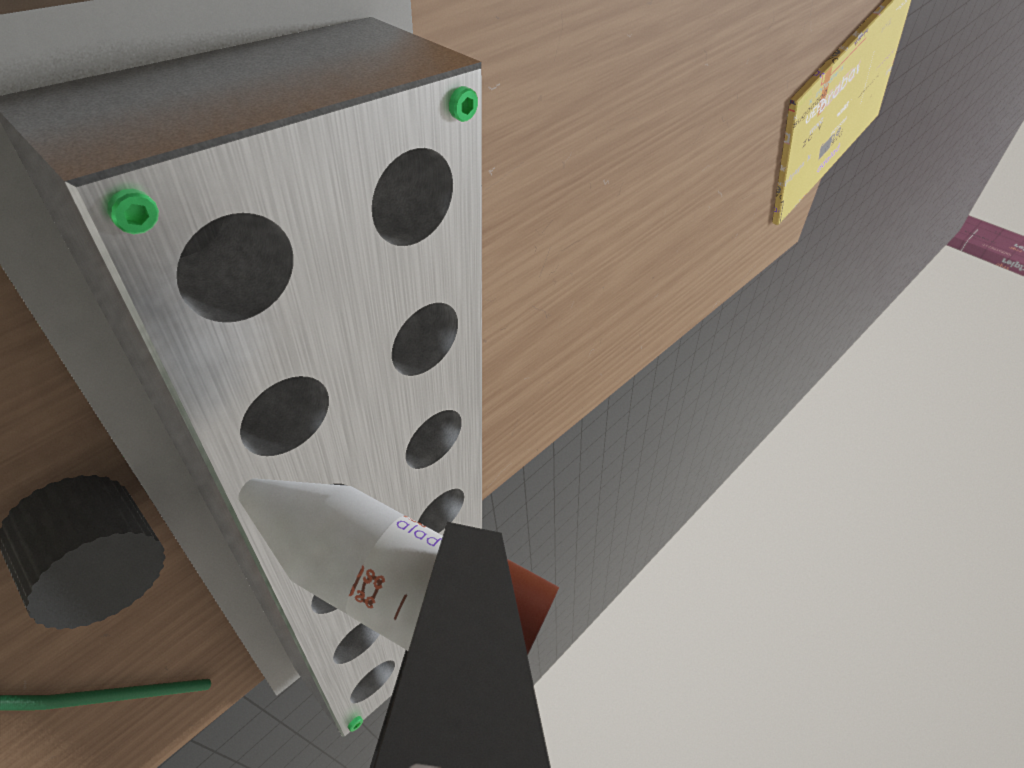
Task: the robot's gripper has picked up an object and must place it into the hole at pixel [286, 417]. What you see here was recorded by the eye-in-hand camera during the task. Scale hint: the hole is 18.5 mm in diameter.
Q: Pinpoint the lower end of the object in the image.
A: x=247, y=490

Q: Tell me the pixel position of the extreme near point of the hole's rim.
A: x=265, y=389

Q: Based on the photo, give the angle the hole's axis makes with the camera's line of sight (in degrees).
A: 47.8 deg

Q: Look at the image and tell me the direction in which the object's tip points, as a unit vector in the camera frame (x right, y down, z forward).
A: [-0.88, -0.43, 0.19]

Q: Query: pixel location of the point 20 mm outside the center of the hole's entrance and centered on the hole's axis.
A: x=344, y=479

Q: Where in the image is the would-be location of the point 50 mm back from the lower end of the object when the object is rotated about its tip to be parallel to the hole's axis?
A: x=429, y=718

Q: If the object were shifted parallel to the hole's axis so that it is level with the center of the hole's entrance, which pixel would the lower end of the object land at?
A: x=216, y=451

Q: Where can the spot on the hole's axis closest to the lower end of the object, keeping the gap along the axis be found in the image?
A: x=319, y=451

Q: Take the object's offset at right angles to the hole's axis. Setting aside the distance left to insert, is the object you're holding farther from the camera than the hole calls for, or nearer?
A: Nearer

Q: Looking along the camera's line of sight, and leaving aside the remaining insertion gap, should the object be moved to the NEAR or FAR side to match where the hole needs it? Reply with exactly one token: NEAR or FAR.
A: FAR

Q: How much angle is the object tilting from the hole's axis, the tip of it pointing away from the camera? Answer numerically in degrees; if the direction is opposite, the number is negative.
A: -12.9

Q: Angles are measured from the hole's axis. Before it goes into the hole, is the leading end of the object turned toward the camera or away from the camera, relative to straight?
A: toward

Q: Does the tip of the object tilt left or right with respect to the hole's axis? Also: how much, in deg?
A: Left, 17.6 deg

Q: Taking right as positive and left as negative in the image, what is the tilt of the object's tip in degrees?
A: -17.6°
